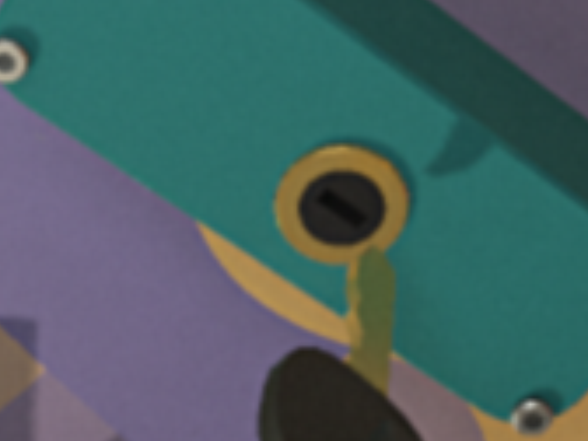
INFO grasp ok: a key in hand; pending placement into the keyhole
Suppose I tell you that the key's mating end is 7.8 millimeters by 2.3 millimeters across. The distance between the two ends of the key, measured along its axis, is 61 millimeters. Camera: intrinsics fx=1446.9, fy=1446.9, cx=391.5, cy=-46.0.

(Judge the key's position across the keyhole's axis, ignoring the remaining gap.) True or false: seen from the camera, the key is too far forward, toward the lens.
False
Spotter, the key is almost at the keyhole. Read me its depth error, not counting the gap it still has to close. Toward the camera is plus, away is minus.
-3.5 mm
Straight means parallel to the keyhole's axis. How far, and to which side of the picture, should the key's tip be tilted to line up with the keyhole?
5° to the left
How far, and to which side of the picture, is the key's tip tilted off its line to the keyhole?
5° to the right
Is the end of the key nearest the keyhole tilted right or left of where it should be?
right
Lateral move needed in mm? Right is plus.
-4.6 mm
